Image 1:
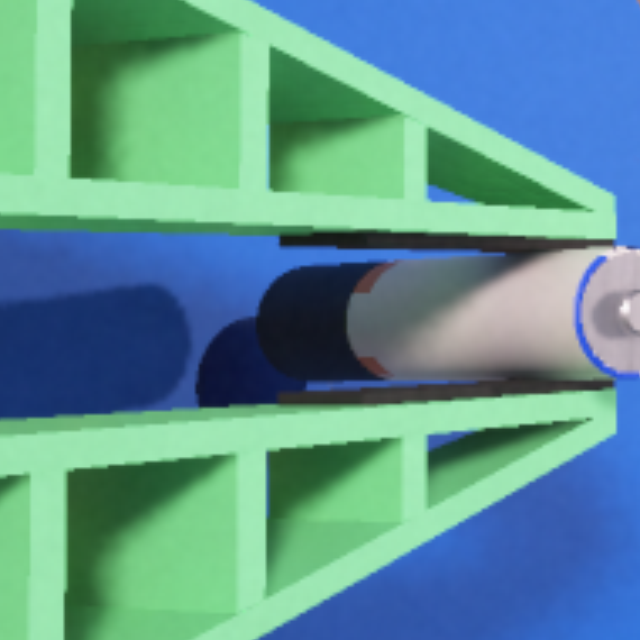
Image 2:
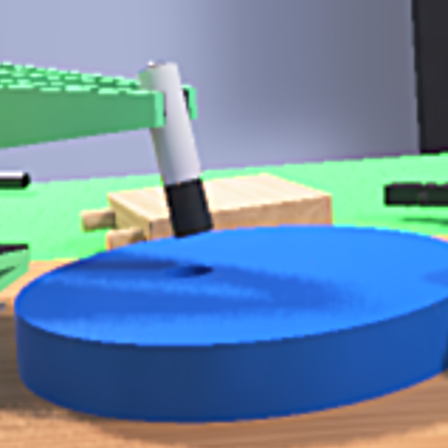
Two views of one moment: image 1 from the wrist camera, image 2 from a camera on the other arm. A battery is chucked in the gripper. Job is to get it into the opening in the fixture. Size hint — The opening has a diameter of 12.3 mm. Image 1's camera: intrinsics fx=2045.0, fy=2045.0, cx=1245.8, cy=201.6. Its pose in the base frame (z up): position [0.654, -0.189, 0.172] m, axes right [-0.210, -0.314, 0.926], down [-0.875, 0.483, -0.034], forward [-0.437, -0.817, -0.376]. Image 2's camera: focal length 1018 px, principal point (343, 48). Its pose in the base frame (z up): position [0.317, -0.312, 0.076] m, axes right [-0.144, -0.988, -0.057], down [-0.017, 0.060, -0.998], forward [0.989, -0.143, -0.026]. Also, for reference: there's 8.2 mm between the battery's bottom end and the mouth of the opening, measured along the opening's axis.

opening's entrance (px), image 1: (252, 383)
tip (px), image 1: (308, 323)
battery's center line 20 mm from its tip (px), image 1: (444, 318)
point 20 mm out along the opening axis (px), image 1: (420, 383)
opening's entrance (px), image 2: (189, 271)
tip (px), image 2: (194, 234)
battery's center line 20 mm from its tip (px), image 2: (176, 158)
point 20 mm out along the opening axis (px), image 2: (184, 192)
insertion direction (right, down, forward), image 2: [0.06, 1.00, 0.03]
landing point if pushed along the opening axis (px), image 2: (196, 265)
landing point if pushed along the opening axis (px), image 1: (242, 324)
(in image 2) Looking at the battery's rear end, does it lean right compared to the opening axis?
no
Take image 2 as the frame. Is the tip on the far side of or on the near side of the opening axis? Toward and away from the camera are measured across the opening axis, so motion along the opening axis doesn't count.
far side
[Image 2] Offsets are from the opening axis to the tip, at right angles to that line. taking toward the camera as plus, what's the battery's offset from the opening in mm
-5.3 mm
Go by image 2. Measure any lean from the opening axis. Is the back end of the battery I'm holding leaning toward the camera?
No.
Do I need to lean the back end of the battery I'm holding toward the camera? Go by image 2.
Yes.
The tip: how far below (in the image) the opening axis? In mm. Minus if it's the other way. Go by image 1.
-5.5
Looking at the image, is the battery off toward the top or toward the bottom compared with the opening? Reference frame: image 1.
It's off toward the top of the image.
